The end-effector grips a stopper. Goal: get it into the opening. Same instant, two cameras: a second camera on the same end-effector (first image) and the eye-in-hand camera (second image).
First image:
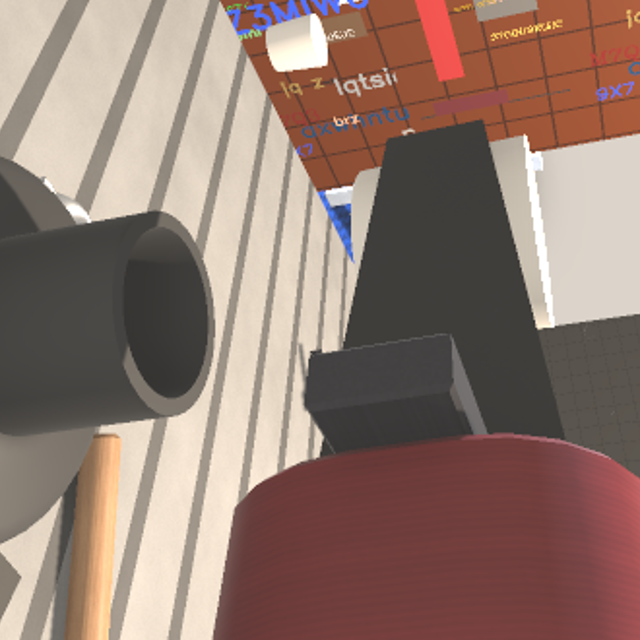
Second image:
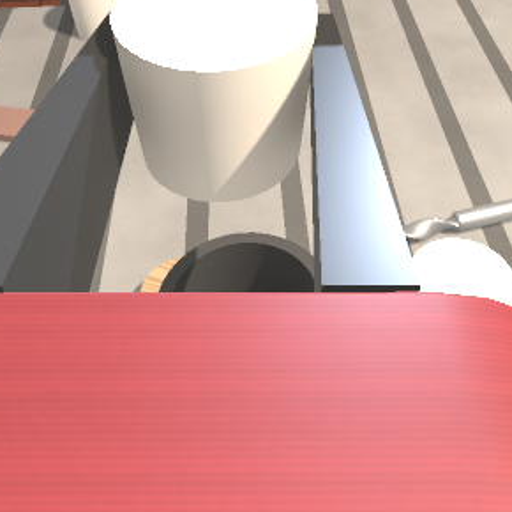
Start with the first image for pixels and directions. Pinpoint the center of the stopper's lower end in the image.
(374, 250)
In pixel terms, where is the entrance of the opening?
(169, 310)
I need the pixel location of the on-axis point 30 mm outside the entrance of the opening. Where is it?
(313, 287)
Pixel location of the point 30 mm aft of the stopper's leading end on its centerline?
(532, 230)
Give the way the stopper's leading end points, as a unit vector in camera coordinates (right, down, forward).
[-0.97, 0.14, 0.19]
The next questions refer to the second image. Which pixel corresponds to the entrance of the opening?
(245, 300)
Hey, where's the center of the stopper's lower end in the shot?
(222, 143)
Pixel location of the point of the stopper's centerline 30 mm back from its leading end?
(215, 15)
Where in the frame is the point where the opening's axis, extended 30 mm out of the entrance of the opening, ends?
(239, 205)
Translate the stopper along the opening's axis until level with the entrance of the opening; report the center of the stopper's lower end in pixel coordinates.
(232, 285)
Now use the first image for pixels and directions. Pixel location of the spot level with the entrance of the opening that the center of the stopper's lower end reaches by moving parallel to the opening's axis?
(167, 284)
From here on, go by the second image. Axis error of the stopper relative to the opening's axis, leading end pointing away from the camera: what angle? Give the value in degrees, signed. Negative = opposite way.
2.2
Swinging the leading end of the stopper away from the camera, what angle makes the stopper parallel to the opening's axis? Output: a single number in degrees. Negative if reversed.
-2.2
